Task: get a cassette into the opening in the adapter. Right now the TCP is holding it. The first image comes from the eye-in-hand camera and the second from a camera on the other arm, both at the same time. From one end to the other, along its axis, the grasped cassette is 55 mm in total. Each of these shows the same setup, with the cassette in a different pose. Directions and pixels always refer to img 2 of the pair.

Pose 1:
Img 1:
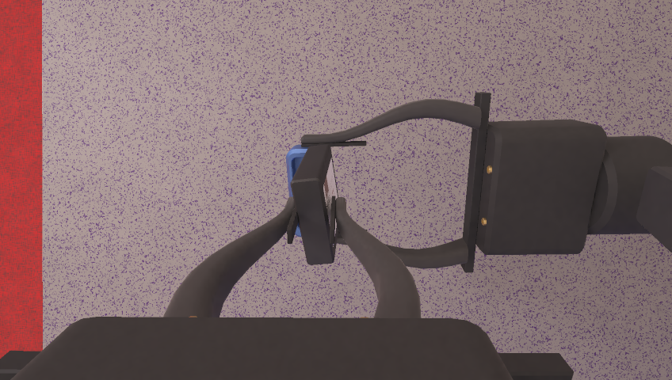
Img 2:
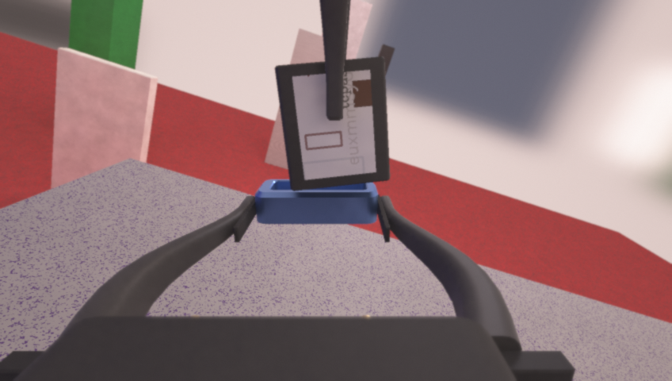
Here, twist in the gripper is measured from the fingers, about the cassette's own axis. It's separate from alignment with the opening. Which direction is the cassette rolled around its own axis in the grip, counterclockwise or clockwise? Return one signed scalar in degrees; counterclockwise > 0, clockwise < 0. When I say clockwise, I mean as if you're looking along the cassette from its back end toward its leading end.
+8
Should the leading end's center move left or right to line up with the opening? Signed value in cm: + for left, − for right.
+1.04
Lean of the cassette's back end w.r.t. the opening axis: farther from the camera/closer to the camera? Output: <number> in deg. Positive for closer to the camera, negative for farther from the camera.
-1

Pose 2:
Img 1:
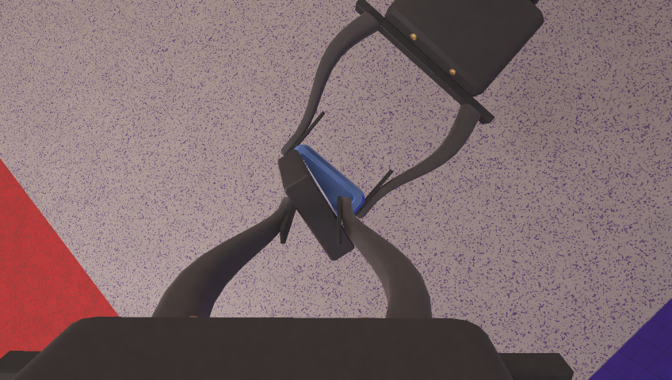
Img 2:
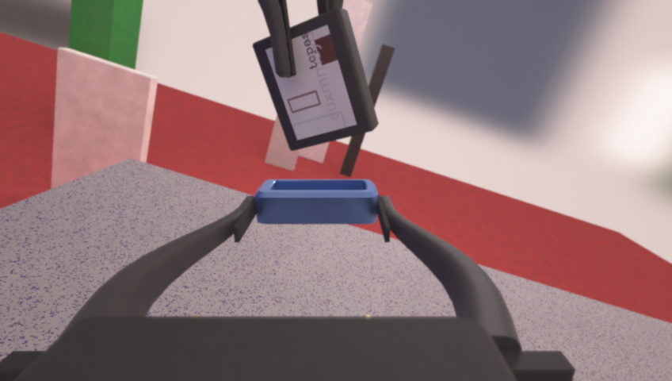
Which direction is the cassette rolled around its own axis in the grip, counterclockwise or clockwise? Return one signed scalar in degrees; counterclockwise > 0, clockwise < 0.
+29
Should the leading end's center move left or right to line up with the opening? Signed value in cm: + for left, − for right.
+0.77
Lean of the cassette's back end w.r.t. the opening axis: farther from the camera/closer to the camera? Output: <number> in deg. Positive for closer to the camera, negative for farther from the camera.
-1

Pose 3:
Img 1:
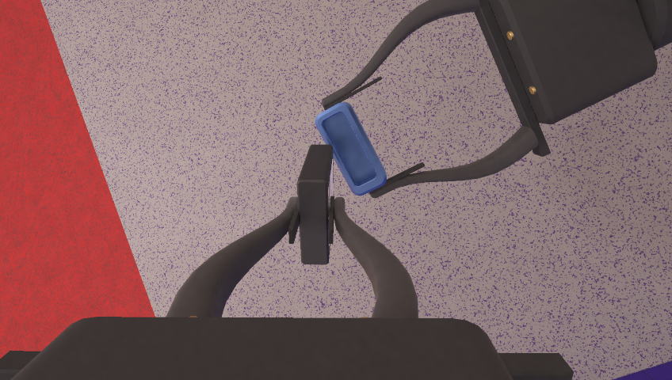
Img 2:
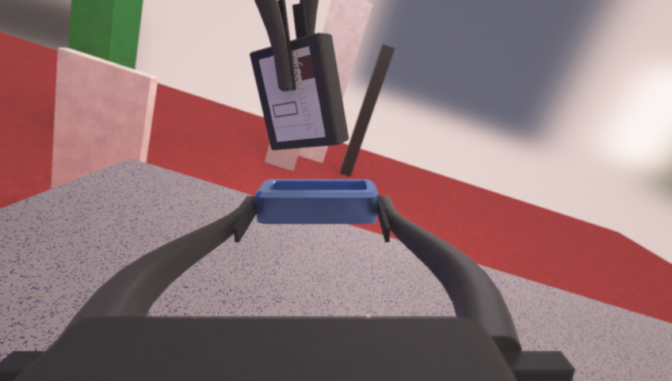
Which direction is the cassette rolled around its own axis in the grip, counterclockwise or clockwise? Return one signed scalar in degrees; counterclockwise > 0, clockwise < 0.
0
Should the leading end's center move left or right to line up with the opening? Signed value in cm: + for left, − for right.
-0.50
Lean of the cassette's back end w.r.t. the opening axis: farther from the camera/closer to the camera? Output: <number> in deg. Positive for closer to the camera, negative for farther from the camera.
-3

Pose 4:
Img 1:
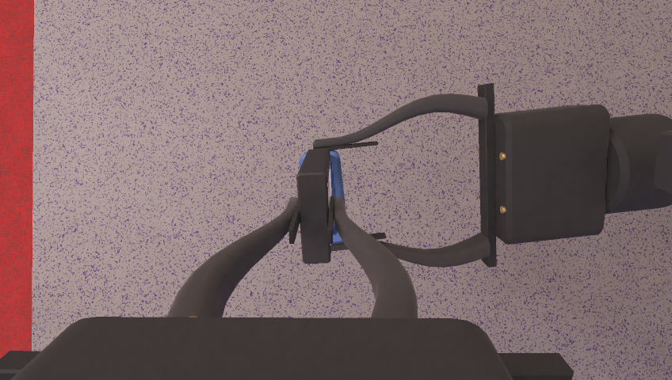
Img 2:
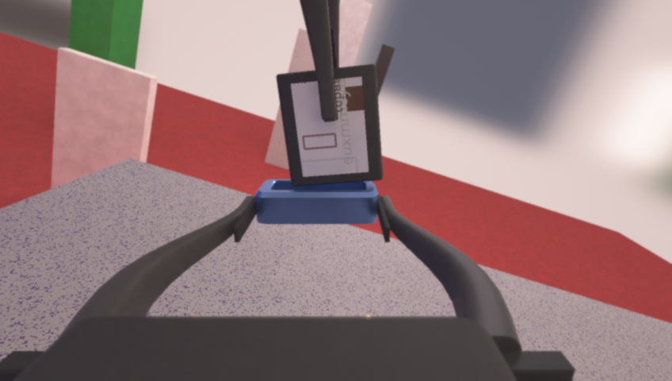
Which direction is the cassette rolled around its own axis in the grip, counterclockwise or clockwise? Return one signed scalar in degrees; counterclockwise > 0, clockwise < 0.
+2
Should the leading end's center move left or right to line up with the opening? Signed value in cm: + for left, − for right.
+0.96
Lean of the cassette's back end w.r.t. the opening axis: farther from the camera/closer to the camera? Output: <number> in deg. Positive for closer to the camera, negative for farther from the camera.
-2
